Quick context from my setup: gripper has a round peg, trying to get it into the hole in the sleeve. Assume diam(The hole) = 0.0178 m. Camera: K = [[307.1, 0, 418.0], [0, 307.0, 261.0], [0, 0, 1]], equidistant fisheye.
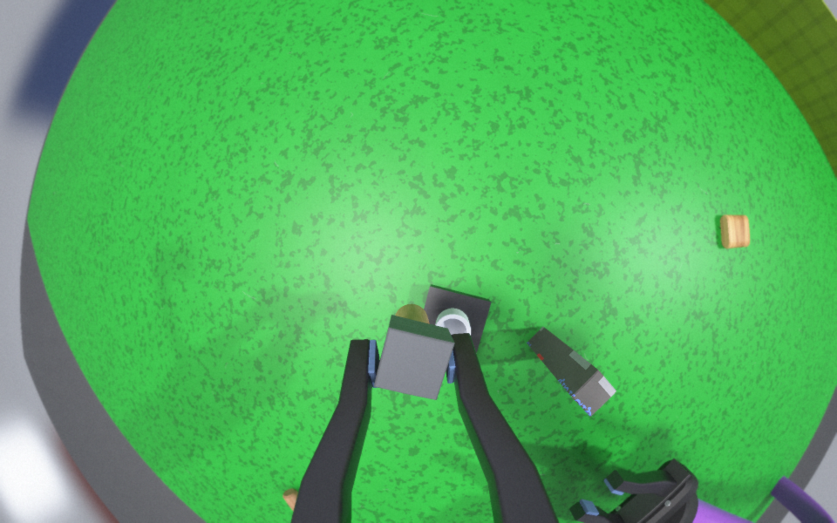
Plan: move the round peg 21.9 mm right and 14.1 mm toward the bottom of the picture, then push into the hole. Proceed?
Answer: Not yet. Tilt the round peg's rear end 8.2° left and 3.0° toward the top of the picture, pivoting on its leading end. Then make that move, and guide it straight in.
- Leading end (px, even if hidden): (411, 319)
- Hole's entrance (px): (452, 332)
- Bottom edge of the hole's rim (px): (452, 346)
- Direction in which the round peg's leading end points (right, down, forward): [-0.04, -0.07, 1.00]

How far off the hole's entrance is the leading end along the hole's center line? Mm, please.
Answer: Hard to tell when looking along the axis: about 25 to 45 mm. A side view would settle it.
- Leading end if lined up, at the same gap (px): (452, 345)
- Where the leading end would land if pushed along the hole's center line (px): (417, 309)
